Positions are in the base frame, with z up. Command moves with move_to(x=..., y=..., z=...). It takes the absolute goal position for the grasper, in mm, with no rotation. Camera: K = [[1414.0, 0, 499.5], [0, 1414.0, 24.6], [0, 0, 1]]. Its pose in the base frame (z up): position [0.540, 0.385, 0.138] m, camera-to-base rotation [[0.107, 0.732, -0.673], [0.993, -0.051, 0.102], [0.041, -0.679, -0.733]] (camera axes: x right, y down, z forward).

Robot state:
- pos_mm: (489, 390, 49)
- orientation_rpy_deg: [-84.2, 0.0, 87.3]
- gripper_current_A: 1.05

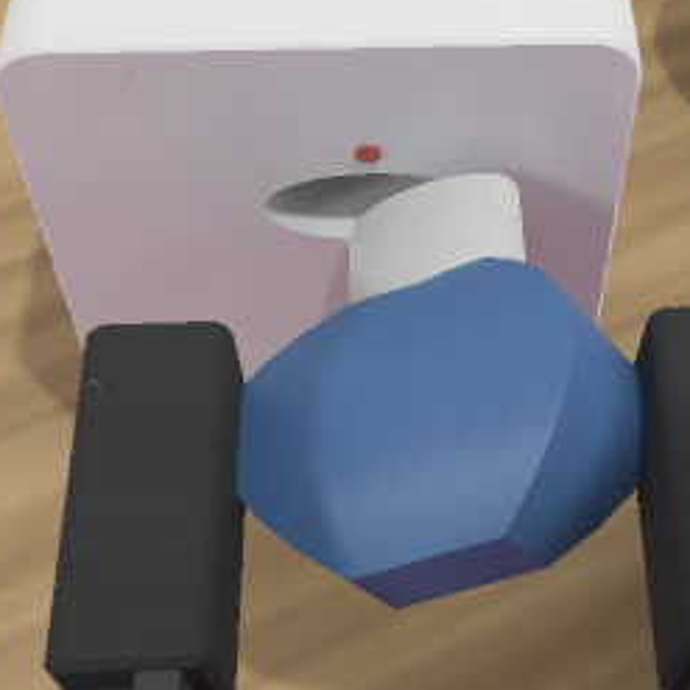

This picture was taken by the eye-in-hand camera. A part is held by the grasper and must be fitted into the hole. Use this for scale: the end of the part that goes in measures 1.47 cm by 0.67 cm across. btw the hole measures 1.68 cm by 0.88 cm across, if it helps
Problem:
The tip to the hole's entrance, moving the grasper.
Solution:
move_to(x=488, y=385, z=48)
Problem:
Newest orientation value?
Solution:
[-84.2, 0.0, 87.3]
